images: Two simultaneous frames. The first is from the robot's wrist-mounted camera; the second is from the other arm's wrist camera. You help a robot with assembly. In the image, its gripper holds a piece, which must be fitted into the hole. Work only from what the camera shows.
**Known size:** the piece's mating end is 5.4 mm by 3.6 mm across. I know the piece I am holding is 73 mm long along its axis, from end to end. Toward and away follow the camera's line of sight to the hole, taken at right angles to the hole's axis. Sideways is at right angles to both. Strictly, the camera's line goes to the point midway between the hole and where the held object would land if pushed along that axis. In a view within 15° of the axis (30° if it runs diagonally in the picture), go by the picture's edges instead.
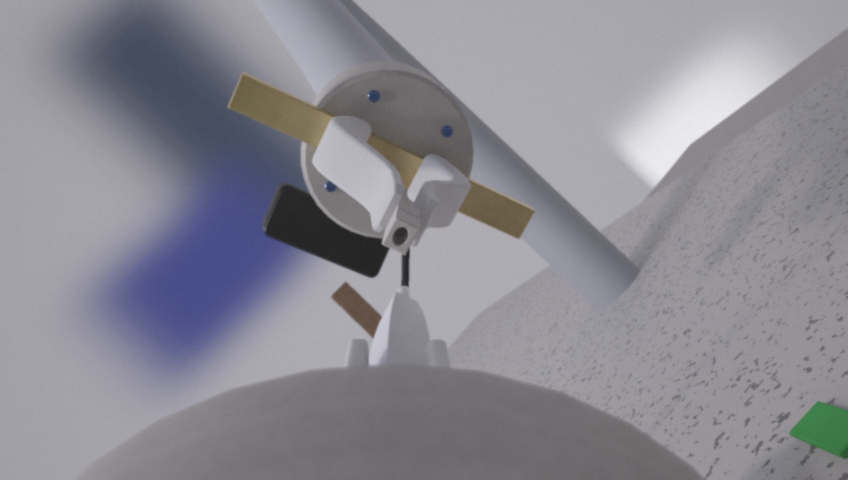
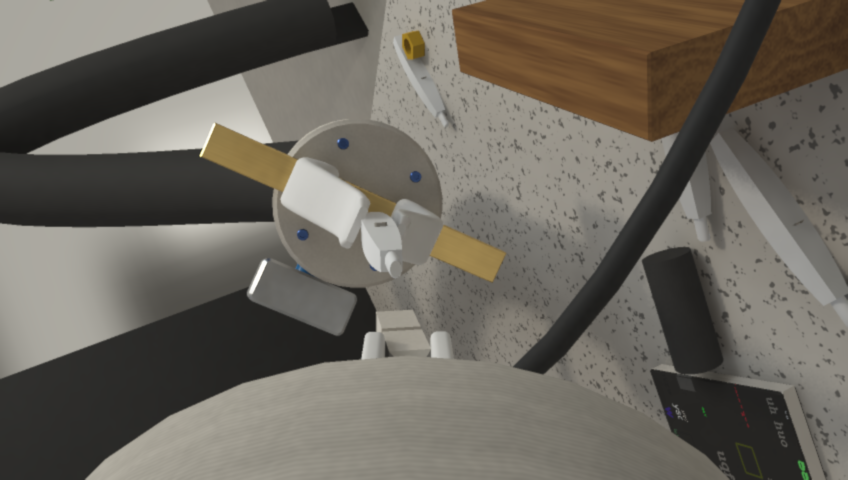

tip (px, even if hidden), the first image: (402, 293)
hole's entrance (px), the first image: (400, 236)
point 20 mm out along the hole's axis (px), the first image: (397, 257)
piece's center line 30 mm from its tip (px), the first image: (399, 339)
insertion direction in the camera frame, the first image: [0.01, -0.29, 0.96]
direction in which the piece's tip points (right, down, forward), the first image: [-0.01, -0.26, 0.97]
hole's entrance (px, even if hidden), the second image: (394, 331)
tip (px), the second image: (395, 269)
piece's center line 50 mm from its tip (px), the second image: (376, 232)
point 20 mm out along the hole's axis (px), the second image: (383, 301)
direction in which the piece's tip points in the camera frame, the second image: [0.16, 0.20, -0.97]
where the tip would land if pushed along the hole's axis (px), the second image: (414, 308)
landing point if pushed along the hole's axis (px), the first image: (406, 257)
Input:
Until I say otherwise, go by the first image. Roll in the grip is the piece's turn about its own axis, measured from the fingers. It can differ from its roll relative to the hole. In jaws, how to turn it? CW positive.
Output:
-27°
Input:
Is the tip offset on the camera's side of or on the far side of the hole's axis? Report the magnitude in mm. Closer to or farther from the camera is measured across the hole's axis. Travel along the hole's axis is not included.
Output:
far side, 6.2 mm
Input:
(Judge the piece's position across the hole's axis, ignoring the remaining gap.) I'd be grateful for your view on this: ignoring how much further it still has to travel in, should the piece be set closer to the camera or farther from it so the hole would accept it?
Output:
closer
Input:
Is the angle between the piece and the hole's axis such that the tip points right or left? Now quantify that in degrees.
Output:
left, 1 degree
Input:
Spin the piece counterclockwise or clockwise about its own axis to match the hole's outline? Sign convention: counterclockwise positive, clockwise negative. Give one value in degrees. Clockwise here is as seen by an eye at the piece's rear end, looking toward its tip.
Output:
1
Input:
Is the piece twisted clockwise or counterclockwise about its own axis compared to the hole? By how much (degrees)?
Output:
clockwise, 1 degree
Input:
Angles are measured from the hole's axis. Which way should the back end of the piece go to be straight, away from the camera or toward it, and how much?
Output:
Away from the camera, 2 degrees.
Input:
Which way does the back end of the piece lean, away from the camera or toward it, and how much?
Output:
Toward the camera, 2 degrees.
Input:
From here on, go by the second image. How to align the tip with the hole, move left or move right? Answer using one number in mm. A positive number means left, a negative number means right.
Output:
6.0
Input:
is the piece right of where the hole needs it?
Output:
yes
